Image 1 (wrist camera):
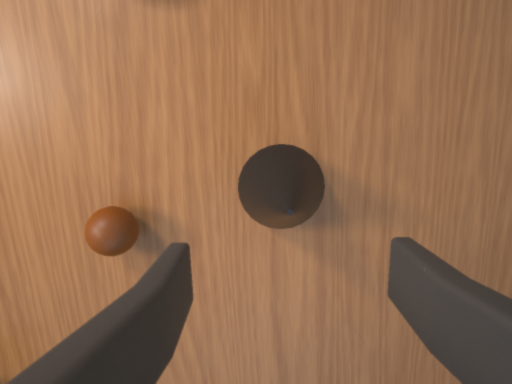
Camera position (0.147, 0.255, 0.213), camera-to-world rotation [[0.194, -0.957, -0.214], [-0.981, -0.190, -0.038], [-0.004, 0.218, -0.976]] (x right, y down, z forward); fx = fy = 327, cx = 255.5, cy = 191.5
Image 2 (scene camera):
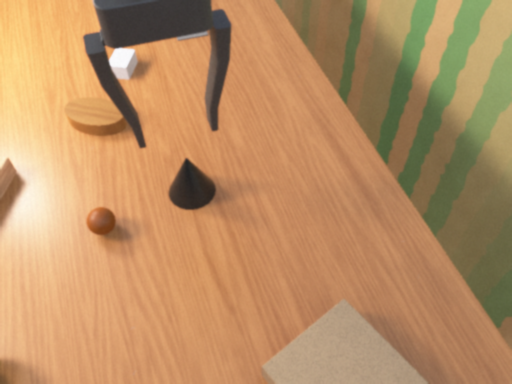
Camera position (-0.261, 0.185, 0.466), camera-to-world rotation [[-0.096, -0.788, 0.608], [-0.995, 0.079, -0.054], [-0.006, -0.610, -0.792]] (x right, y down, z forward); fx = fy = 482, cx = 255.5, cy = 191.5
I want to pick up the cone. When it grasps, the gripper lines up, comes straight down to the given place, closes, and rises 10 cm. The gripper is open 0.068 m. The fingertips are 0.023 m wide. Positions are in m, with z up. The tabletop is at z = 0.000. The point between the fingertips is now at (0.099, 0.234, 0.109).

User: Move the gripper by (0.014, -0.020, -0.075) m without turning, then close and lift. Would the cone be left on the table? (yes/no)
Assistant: no
